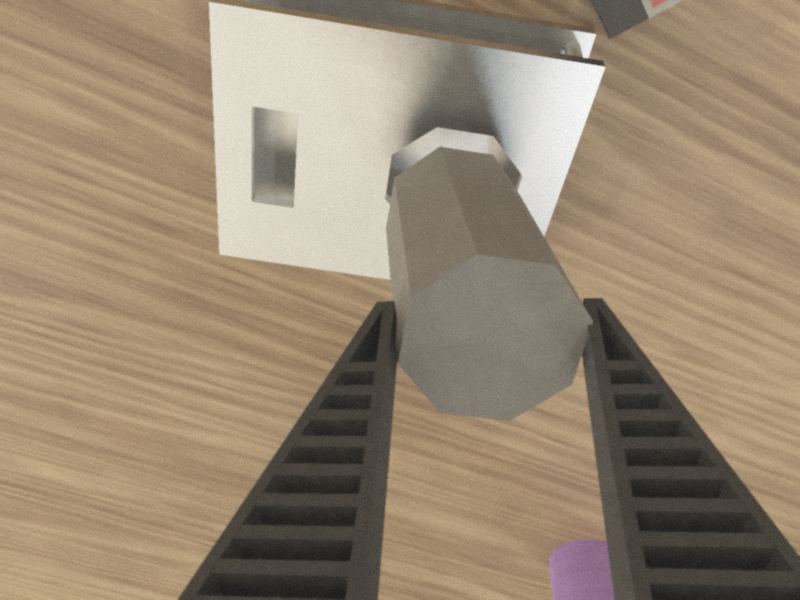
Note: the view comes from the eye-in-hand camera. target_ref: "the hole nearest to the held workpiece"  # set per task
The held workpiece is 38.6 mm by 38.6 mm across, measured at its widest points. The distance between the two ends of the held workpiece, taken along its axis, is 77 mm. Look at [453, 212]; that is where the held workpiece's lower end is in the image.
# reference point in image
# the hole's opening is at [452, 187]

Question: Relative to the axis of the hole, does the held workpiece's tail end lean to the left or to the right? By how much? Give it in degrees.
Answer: 7° right
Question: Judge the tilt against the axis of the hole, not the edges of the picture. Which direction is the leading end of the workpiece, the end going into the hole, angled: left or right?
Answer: left
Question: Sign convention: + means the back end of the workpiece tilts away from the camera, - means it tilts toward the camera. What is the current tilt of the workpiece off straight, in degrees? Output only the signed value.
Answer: -17
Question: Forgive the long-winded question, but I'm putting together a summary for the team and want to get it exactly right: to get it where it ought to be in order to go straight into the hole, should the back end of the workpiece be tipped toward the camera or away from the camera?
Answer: Away
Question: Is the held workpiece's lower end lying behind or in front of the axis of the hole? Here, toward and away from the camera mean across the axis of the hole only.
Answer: in front
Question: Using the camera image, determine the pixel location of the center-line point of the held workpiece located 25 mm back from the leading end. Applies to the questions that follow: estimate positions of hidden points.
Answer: [463, 245]
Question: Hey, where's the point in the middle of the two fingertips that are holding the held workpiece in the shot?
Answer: [487, 318]
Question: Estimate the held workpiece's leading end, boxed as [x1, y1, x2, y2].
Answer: [387, 147, 519, 272]
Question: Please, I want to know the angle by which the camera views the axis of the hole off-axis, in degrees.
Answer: 36
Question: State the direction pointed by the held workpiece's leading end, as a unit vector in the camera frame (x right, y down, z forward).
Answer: [-0.05, -0.46, 0.89]
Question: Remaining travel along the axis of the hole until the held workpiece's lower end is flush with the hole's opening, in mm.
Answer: 16.7 mm
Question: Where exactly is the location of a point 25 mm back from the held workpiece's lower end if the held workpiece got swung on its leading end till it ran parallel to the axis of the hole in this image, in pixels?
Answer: [451, 267]
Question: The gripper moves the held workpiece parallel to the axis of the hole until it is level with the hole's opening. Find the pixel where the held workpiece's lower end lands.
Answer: [453, 180]
